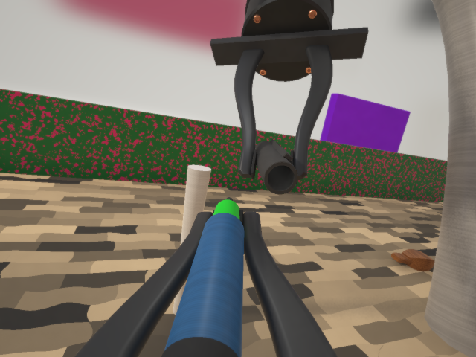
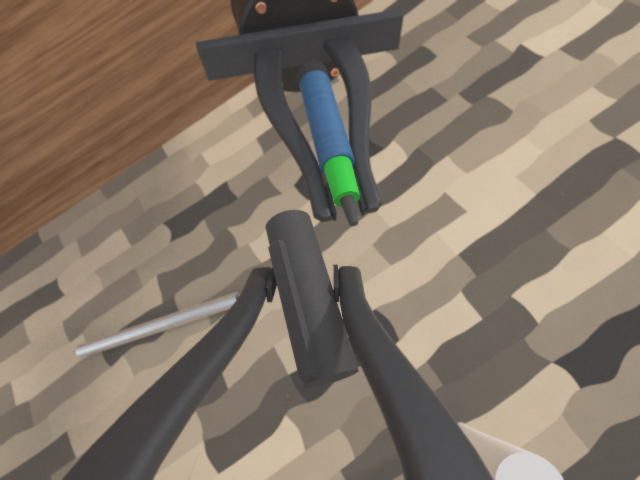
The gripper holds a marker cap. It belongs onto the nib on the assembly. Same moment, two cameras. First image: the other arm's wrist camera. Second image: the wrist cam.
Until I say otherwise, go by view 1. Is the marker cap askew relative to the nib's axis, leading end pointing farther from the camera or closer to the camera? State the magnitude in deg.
Farther, 1°
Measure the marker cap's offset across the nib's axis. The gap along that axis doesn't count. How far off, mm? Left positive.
-23.0 mm
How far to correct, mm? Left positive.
23.0 mm
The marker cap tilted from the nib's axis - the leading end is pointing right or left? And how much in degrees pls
Right, 5°
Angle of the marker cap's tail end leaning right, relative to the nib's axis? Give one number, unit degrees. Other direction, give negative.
-5
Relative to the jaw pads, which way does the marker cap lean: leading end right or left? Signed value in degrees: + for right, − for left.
+16
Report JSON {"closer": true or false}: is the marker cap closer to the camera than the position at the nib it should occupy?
{"closer": true}
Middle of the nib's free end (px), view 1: (229, 200)
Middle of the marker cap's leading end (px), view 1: (281, 178)
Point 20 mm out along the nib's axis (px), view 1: (231, 185)
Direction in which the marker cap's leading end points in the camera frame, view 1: [0.05, 0.31, -0.95]
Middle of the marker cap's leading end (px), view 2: (288, 223)
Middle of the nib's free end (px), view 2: (353, 223)
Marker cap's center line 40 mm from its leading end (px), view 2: (321, 343)
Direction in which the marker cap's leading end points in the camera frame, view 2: [-0.27, -0.84, 0.47]
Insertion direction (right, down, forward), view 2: [-0.19, -0.86, 0.47]
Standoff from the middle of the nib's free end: 0.7 mm
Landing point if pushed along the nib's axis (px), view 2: (287, 221)
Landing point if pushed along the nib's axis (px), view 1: (281, 179)
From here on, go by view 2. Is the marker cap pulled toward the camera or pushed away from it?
pulled
